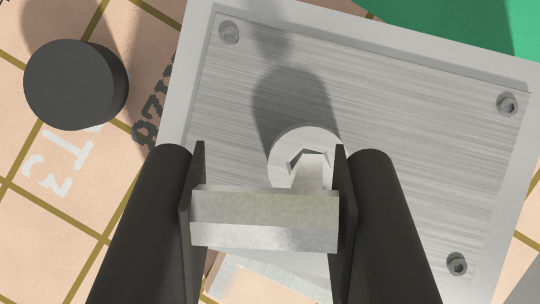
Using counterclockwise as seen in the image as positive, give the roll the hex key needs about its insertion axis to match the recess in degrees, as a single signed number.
-13
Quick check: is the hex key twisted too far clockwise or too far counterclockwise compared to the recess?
counterclockwise
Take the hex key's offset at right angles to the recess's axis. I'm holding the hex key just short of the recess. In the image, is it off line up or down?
up
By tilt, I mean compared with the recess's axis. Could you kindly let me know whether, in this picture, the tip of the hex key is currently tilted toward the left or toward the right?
The tip is tilted toward the right.
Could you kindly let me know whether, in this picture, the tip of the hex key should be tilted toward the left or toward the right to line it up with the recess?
The tip should be tilted toward the left.
